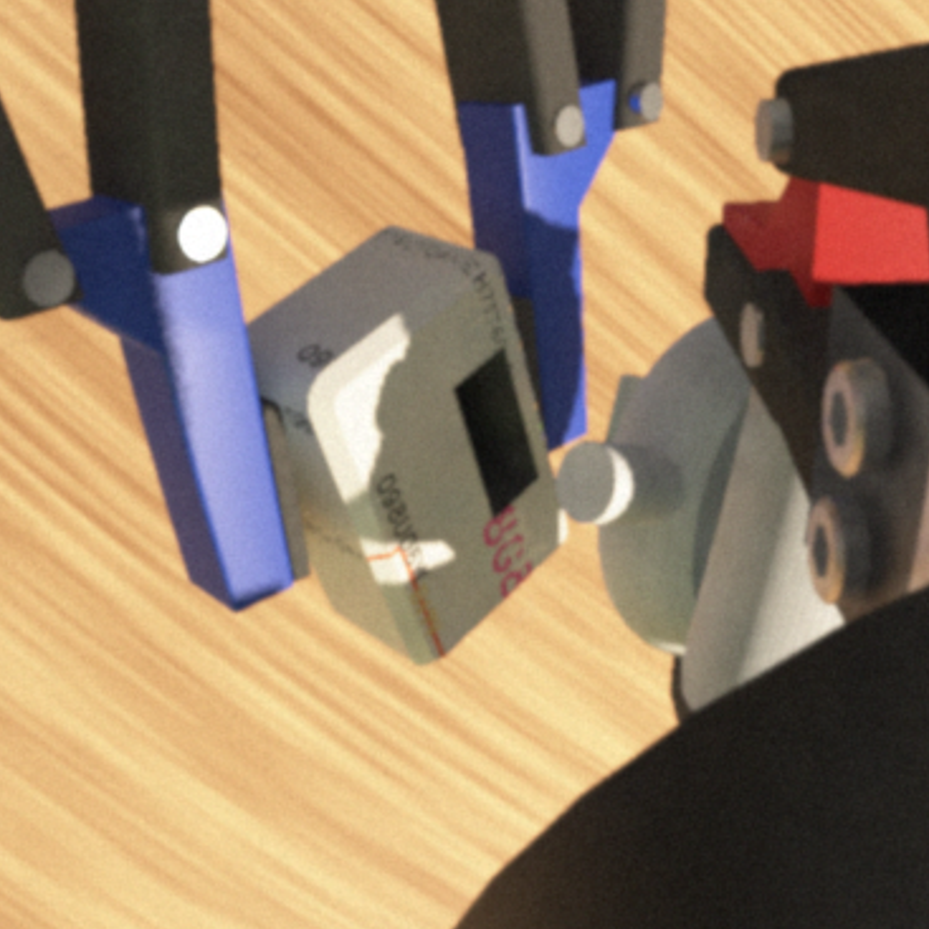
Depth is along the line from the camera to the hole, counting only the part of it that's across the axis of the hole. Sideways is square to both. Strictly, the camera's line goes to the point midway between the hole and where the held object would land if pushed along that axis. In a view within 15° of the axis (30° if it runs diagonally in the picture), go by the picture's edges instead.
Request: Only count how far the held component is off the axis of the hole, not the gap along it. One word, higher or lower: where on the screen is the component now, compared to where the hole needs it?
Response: higher
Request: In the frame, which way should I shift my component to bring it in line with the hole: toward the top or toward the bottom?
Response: bottom
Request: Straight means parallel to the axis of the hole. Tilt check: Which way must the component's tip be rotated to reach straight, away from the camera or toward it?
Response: The tip must be rotated 9° toward the camera.
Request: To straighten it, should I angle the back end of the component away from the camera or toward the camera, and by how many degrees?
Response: Away from the camera, 9 degrees
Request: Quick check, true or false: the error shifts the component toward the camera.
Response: False
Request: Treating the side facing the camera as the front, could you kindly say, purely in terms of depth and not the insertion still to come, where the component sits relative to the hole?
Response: Behind it
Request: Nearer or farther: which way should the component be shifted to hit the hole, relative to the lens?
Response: Nearer
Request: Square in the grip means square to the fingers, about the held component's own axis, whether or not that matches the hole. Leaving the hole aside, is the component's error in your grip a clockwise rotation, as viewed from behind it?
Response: Yes
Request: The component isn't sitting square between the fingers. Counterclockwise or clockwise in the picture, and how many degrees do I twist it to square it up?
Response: Counterclockwise, 22°
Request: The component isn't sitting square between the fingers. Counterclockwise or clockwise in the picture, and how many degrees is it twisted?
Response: Clockwise, 22°
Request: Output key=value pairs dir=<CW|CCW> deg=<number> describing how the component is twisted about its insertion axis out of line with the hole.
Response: dir=CW deg=40
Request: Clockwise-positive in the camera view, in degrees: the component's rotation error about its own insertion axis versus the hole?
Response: 40°
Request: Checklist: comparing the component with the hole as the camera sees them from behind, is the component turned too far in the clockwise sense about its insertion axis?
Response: Yes
